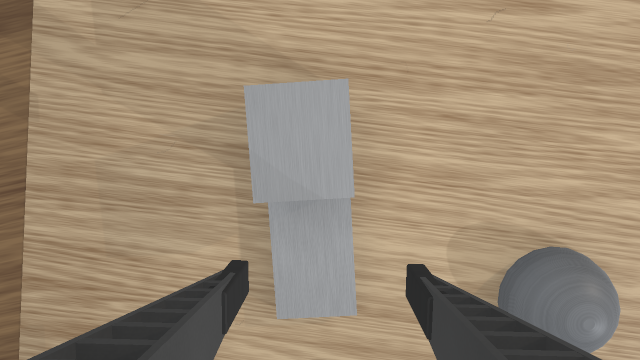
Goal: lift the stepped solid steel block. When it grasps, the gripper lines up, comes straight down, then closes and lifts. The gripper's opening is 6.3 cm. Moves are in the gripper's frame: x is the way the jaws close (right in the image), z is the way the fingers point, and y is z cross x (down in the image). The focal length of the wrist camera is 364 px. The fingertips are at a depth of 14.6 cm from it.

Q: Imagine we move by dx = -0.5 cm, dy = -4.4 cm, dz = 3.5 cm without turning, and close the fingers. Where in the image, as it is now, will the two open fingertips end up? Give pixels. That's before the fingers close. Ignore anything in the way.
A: (254, 162) and (384, 164)

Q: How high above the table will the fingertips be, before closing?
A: 3.0 cm

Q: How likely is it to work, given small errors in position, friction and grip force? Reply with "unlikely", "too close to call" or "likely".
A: too close to call
